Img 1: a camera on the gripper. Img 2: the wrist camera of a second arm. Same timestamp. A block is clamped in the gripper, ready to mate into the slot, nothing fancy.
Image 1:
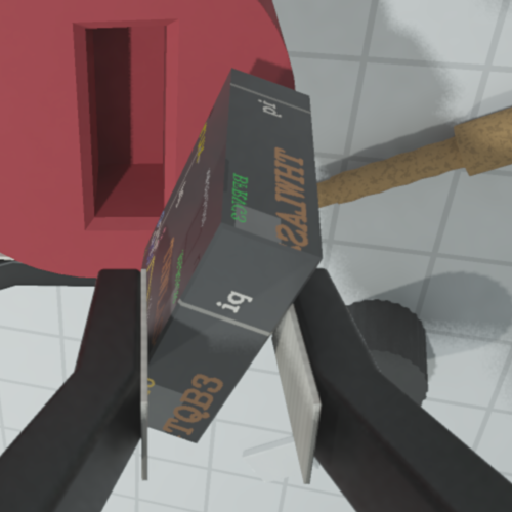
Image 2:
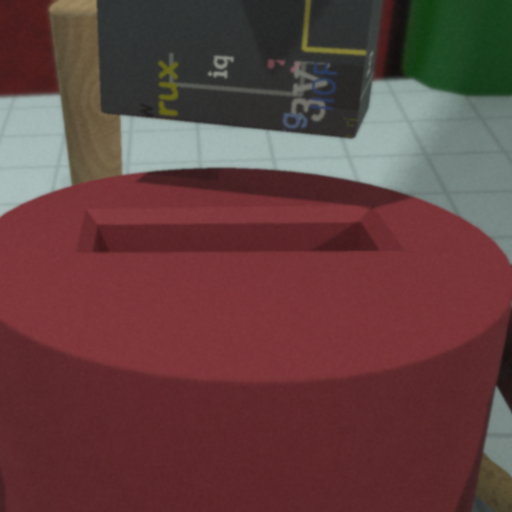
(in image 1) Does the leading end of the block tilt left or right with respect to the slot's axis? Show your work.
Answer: Leading end at (220, 177)
30 mm back along its center line: (211, 288)
If it were straight, that would be at (233, 289)
The difference has a component of 21.8 px left
At about 6.88 px/mm, that's 21.8 / 6.88 = 3.2 mm
Its tail end leans asin(3.2 / 30) = 6° that way, so its leading end points right
Final answer: Right
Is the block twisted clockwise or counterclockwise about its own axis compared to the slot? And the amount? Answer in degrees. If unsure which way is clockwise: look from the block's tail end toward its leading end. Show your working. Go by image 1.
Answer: Across its leading end, its midline runs from (187, 165) to (253, 189)
Matched to the slot, that would run from (184, 176) to (256, 179)
So it's rolled about 20° clockwise
Final answer: Clockwise, 20 deg
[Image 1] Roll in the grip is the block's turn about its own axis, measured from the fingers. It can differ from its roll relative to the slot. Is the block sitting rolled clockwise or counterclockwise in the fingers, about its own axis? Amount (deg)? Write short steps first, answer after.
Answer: Across its leading end, its midline runs from (187, 165) to (253, 189)
Square in the fingers, that would run from (184, 176) to (256, 179)
So it's rolled about 20° clockwise
Final answer: Clockwise, 20 deg
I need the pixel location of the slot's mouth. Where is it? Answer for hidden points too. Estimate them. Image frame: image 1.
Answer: (127, 135)
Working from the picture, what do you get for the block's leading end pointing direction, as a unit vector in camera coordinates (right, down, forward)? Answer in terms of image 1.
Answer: [0.19, -0.64, 0.75]
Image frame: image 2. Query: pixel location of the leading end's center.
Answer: (231, 112)
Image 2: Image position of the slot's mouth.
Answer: (231, 228)
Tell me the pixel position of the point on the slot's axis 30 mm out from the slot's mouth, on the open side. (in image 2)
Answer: (238, 18)
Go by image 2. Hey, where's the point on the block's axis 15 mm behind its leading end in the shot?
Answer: (236, 17)
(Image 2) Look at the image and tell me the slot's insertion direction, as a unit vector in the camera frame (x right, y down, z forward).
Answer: [0.05, 0.91, 0.40]
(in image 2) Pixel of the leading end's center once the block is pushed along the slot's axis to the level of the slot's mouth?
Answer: (229, 192)
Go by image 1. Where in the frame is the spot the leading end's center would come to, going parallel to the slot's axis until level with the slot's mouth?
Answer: (215, 138)
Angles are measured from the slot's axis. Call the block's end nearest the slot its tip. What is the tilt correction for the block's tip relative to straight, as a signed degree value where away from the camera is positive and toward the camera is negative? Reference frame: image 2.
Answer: -6°
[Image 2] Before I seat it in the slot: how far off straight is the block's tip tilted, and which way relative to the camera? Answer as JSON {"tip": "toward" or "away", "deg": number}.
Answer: {"tip": "away", "deg": 6}
